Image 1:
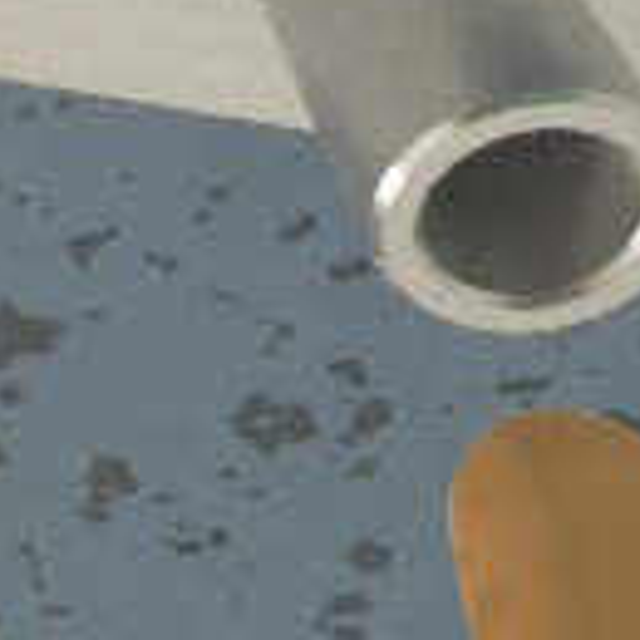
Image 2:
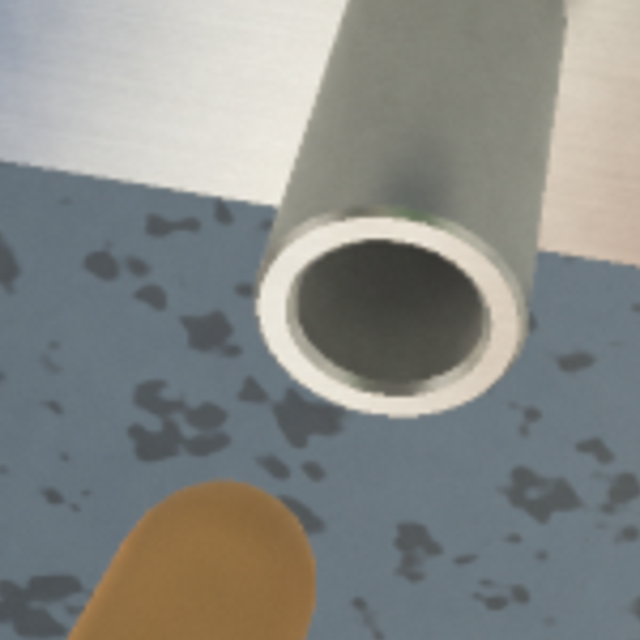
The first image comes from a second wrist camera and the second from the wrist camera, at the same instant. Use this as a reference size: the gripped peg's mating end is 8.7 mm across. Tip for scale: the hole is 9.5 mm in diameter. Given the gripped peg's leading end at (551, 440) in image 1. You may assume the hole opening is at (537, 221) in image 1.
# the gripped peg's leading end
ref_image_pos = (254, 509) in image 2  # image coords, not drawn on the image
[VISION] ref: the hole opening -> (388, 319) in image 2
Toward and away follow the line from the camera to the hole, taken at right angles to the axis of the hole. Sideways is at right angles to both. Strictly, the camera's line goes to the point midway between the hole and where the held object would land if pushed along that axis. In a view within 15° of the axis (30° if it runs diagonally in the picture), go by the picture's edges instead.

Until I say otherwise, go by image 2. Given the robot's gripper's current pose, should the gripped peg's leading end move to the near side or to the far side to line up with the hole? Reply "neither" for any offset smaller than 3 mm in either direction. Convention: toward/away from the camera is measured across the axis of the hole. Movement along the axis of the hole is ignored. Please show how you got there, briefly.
Image 2: tip at (254, 509), hole at (388, 319)
Image 1: tip at (551, 440), hole at (537, 221)
Let g be the gap along the axis, d the offset away from image 2's camera, and s the offset to the right in image 2
s ≈ -3.9 mm
In image 2 it looks 8.8 mm out along the axis: 0.72 g + 0.7 d + 0.02 s = 8.8
In image 1 it looks -3.6 mm across the axis (right is positive): -0.73 d + 0.68 s = -3.6
Solving: g = 11.1 mm, d = 1.3 mm
So: neither

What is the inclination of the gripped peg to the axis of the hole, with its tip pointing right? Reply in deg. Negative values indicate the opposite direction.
10

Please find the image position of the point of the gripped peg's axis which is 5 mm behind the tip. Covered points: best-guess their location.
(204, 608)

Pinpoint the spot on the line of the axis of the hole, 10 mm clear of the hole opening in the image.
(350, 487)

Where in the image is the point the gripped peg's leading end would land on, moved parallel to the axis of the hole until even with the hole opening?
(308, 320)

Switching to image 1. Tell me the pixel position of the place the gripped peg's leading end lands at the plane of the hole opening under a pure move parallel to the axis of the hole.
(441, 222)
